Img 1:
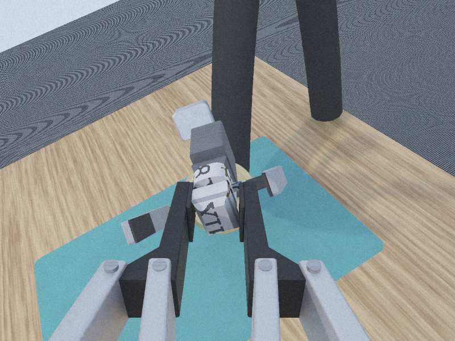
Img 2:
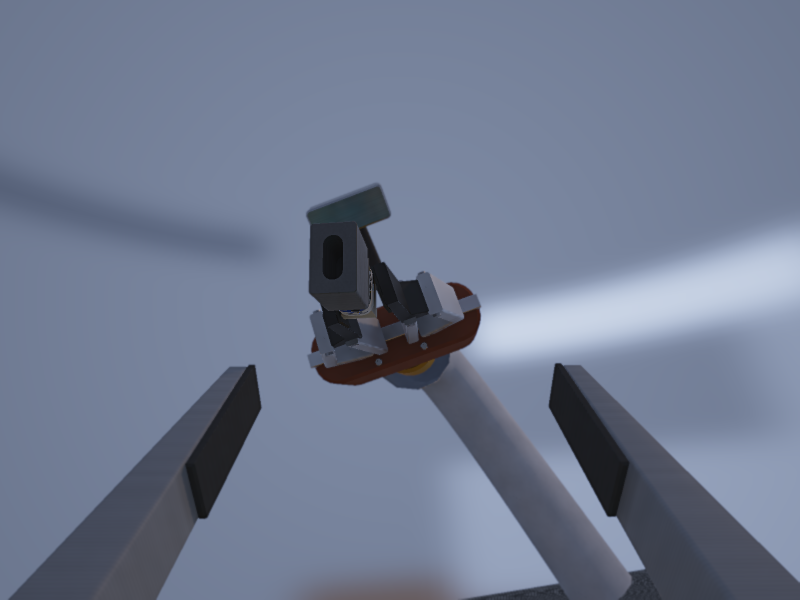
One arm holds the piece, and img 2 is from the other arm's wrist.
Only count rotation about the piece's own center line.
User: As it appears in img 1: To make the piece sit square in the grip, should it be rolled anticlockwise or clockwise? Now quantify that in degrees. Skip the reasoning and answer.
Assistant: 17 degrees clockwise

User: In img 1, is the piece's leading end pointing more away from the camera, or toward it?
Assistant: Away

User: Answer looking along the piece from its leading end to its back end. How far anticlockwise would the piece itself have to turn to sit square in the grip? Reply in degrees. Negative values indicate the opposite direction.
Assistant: 17

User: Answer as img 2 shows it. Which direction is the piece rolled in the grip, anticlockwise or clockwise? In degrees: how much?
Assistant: 17 degrees clockwise
